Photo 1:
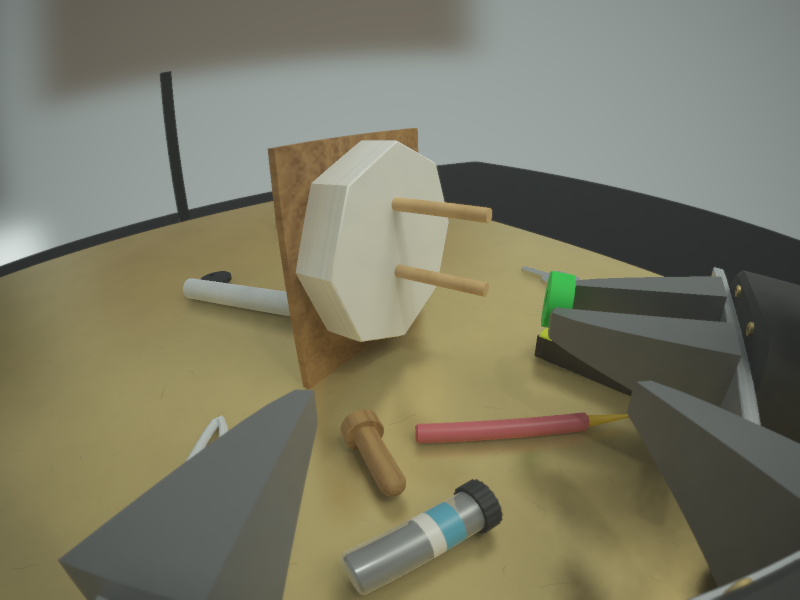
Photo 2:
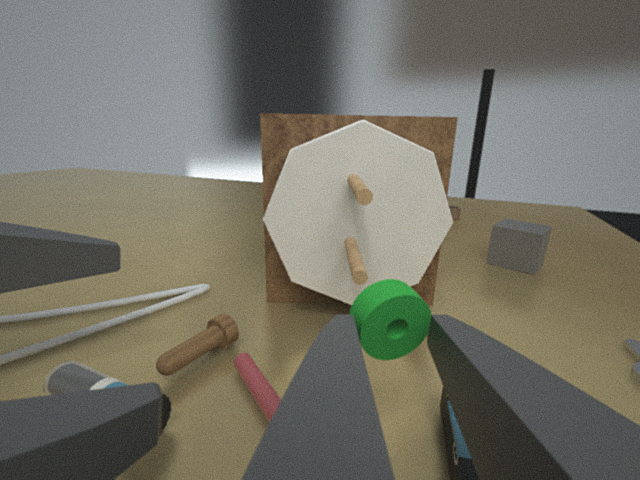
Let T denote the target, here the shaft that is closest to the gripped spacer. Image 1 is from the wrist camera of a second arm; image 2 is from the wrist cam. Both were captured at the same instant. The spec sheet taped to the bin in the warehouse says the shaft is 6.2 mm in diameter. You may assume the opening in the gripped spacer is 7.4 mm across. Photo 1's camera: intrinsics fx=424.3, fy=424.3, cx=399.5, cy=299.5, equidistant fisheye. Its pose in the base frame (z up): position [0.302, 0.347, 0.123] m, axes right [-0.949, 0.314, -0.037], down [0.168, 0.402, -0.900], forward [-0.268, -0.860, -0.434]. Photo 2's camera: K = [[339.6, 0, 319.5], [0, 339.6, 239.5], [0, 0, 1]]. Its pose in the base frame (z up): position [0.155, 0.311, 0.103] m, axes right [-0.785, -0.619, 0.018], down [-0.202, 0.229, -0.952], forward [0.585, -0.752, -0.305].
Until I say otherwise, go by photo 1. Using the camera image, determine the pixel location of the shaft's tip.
(486, 289)

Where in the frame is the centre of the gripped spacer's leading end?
(546, 298)

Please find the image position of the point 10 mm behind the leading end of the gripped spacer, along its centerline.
(569, 302)

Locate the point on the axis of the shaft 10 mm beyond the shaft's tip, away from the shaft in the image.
(507, 294)

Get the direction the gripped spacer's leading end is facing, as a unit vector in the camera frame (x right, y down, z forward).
[-0.95, -0.18, 0.26]

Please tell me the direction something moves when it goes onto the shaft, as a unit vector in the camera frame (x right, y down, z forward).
[-0.83, -0.21, 0.51]

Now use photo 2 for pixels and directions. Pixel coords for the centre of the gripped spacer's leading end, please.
(382, 310)

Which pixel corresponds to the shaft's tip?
(360, 277)

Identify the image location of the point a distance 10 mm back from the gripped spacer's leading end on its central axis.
(396, 329)

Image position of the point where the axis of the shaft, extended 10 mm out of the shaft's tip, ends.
(363, 288)

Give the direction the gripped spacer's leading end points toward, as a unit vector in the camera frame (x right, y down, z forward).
[-0.26, -0.38, 0.89]

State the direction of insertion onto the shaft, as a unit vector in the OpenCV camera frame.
[0.00, -0.30, 0.95]

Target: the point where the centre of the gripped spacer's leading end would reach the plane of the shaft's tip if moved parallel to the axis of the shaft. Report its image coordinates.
(371, 278)

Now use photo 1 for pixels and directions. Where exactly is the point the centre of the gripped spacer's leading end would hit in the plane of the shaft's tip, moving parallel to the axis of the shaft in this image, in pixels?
(490, 286)

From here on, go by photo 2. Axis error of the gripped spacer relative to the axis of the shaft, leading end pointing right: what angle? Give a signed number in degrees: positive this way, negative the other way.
-12.7

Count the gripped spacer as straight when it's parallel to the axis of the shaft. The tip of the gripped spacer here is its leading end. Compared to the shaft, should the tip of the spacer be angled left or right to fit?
Right.

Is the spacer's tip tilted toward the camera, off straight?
Yes.

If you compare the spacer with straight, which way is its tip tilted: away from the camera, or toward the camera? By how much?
Toward the camera, 9.9 degrees

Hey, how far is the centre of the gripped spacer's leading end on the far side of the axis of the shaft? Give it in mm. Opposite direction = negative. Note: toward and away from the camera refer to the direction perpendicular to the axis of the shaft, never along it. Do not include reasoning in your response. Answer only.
1.6

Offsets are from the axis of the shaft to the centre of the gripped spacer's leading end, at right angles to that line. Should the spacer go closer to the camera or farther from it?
Closer
